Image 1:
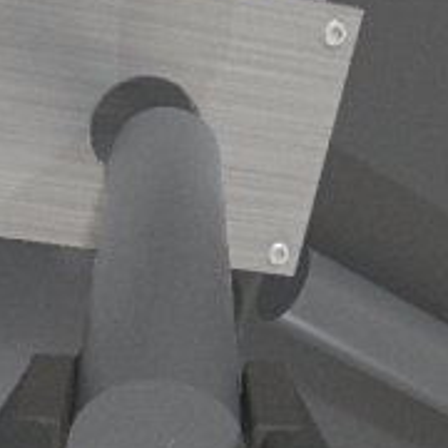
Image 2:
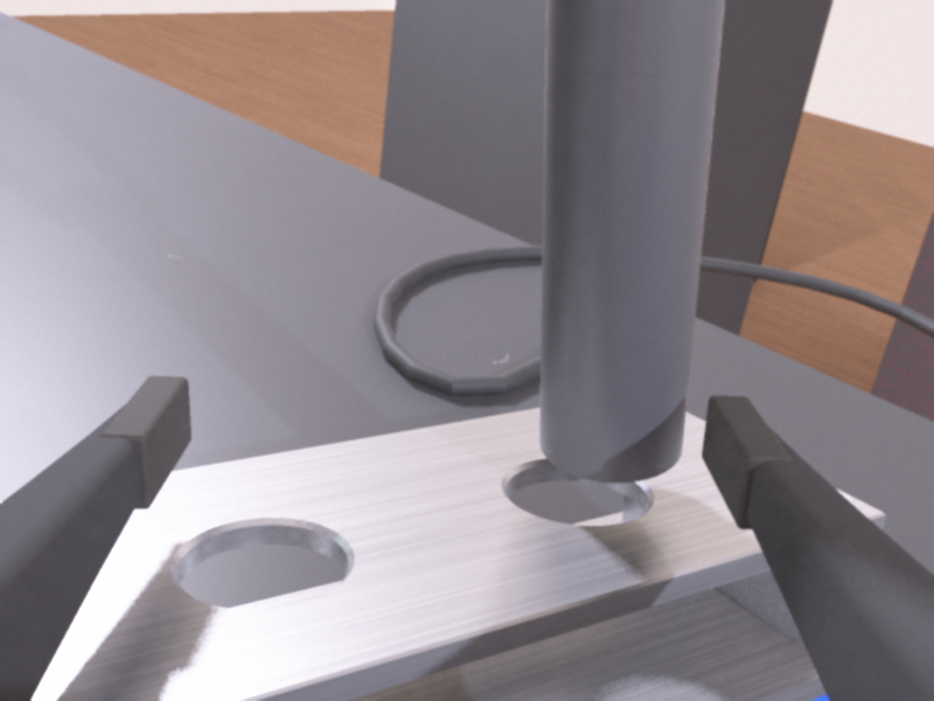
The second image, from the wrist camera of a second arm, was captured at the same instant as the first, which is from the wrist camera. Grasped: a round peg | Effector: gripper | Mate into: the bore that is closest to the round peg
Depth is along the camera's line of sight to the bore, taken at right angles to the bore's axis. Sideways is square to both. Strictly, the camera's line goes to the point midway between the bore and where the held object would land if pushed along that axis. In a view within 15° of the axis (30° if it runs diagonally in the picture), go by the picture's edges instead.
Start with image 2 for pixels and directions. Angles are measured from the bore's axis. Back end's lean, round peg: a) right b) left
b
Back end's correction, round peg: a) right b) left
a
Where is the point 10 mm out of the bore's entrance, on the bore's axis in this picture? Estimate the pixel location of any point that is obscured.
(582, 433)
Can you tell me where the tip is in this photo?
(610, 442)
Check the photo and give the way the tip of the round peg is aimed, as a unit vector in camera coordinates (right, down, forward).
[0.02, 0.88, 0.47]
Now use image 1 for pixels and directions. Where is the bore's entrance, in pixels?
(144, 133)
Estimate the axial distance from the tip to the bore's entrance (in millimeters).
8.7
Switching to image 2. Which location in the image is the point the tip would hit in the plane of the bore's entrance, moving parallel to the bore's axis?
(605, 491)
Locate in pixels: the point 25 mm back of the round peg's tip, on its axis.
(618, 301)
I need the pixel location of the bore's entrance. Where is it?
(577, 489)
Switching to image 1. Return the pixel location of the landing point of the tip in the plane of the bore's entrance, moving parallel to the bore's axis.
(160, 147)
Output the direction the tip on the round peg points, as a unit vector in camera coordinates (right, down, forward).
[0.01, -0.50, 0.86]
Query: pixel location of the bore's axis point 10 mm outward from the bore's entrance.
(151, 147)
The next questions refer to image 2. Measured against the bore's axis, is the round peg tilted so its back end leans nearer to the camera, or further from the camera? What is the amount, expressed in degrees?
9.9° nearer
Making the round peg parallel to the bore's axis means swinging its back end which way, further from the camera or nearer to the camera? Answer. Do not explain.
Further
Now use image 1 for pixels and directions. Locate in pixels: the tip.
(166, 159)
